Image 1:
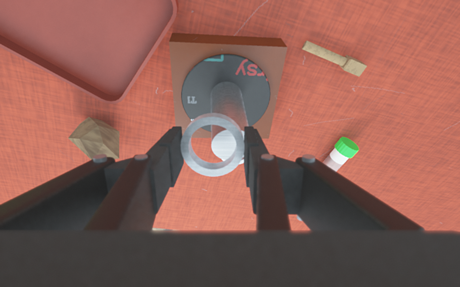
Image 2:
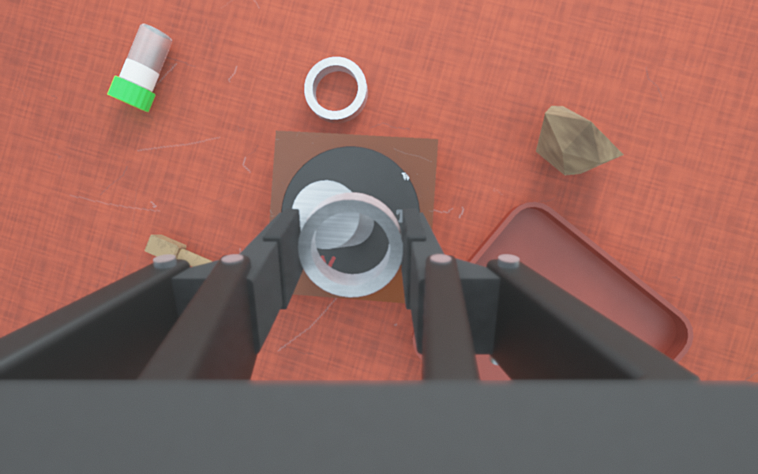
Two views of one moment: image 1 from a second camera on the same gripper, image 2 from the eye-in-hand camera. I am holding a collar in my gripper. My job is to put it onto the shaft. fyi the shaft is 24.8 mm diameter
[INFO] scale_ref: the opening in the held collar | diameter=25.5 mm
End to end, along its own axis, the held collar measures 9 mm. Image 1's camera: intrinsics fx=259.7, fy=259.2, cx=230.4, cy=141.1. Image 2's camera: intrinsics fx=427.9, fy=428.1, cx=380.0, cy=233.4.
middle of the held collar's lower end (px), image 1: (213, 142)
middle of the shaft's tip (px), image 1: (231, 145)
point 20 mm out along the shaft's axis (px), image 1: (234, 168)
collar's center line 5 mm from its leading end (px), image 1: (213, 145)
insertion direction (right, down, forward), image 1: [-0.07, -0.62, 0.78]
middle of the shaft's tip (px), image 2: (325, 214)
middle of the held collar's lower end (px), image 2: (352, 240)
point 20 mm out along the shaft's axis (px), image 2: (312, 211)
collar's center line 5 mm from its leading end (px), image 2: (351, 245)
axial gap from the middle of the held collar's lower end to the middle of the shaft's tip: 7.5 mm
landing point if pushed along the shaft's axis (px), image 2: (355, 240)
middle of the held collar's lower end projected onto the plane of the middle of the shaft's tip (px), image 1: (213, 134)

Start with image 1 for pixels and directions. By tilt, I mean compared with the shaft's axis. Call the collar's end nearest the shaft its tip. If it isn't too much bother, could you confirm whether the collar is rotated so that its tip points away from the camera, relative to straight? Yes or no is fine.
Yes

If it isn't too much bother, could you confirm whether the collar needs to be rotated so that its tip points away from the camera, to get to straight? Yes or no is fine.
No

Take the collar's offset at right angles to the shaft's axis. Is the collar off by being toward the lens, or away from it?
Toward the lens, 9.7 mm.

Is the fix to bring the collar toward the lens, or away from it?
Away from the lens, 9.7 mm.

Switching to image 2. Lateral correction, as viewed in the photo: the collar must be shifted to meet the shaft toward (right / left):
Left

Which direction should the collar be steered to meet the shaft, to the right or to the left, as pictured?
It should be steered to the left.
